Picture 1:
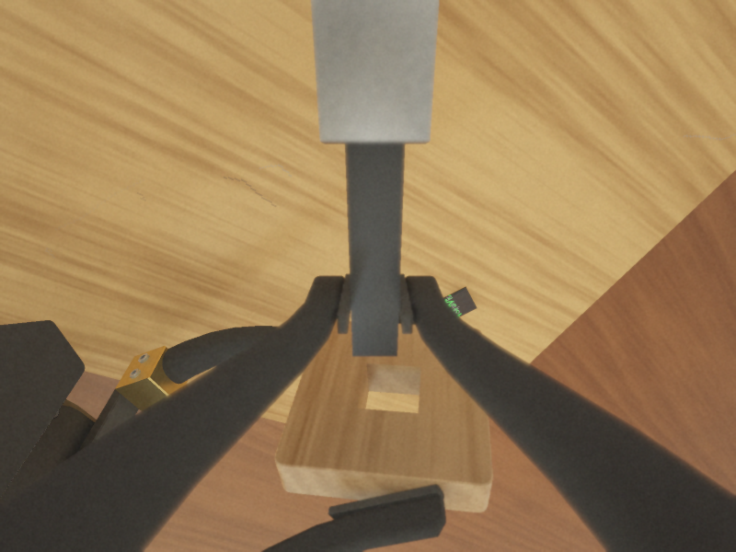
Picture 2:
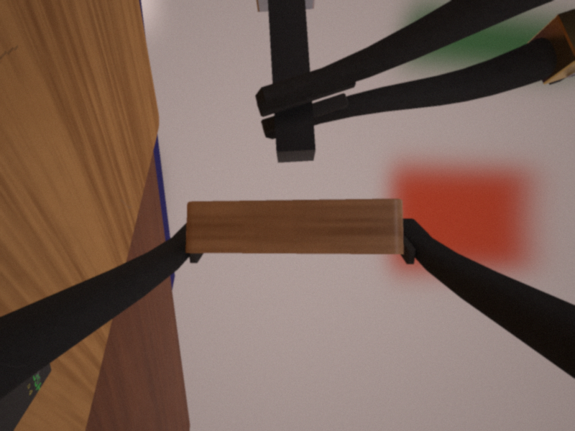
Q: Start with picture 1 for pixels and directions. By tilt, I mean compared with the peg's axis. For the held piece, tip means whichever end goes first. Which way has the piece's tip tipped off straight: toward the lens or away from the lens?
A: Toward the lens, by 4°.
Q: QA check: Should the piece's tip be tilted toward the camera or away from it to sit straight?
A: The tip should be tilted 4° away from the camera.
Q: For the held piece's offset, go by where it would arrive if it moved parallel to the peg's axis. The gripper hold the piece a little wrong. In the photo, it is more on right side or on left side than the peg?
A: Right side
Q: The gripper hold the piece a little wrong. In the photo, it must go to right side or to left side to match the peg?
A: Left side
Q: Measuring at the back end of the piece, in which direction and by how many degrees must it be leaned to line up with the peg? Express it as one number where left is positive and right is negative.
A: +3°
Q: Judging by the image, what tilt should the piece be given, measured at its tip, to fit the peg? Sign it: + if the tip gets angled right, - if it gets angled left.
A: 3°
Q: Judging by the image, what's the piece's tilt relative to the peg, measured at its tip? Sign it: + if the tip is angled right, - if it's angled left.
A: -3°
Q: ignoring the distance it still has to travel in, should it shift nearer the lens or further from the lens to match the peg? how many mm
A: further from the lens, 0.7 mm
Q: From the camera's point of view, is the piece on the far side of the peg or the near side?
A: The near side
